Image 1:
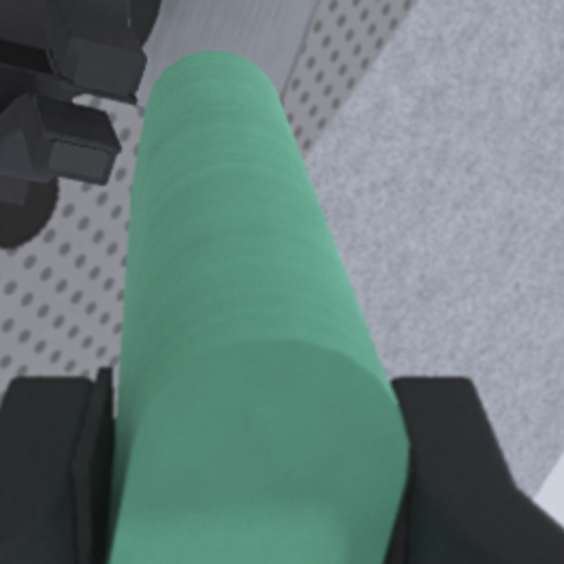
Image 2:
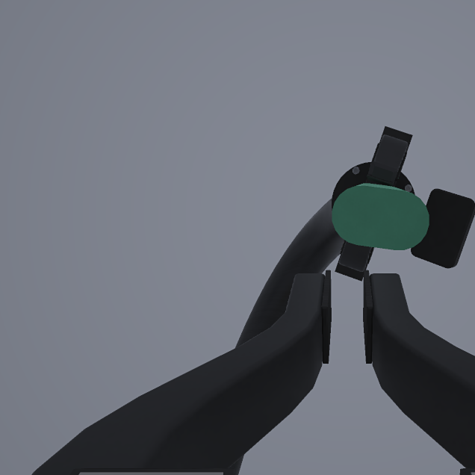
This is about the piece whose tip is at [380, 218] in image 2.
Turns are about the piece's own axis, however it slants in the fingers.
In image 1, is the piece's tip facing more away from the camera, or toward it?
Away
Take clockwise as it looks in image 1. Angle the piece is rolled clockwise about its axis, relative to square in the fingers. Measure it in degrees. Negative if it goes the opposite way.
11.5
